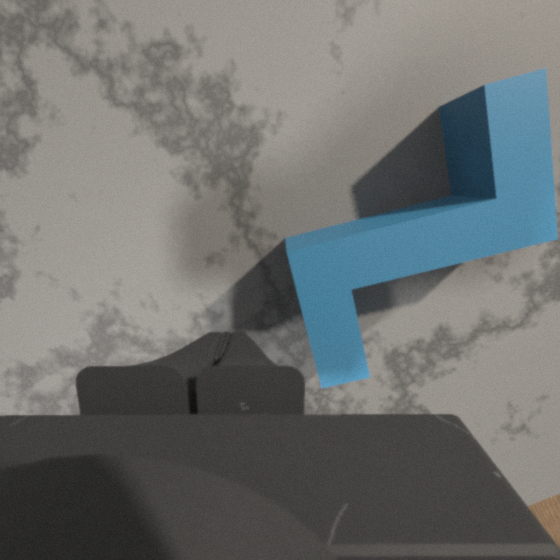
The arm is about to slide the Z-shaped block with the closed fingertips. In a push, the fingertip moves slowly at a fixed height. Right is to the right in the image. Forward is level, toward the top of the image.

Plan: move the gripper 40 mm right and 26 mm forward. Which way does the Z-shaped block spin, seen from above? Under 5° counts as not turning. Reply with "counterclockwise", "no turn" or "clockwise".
no turn

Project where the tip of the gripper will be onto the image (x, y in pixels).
(330, 283)

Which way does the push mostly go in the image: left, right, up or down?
right

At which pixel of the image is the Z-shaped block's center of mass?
(405, 238)

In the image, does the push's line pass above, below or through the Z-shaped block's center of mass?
Through it

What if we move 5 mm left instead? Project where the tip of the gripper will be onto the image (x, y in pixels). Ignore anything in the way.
(214, 346)
